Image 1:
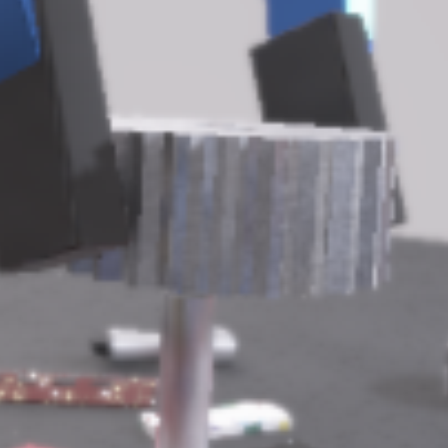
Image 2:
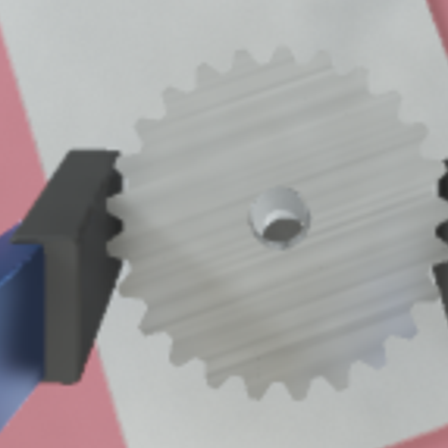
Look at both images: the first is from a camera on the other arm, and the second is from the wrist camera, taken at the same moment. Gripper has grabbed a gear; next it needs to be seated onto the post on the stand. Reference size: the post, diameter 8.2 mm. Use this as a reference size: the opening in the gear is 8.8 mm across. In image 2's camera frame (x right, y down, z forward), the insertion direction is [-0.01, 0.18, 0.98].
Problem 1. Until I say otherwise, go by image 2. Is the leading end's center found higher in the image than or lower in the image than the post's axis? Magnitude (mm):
Higher, 5 mm
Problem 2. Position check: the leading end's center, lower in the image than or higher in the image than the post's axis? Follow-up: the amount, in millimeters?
Higher, 5 mm
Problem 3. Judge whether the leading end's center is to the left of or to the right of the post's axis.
Left
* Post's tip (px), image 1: (189, 292)
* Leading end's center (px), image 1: (218, 264)
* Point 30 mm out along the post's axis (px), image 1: (199, 95)
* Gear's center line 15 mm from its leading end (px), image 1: (223, 164)
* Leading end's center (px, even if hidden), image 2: (279, 214)
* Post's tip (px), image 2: (285, 242)
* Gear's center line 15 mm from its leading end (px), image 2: (279, 217)
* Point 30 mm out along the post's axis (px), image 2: (288, 254)
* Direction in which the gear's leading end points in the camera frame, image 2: [-0.01, 0.18, 0.98]
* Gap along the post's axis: 5 mm
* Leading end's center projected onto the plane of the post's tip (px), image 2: (278, 213)
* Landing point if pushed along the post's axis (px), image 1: (216, 297)
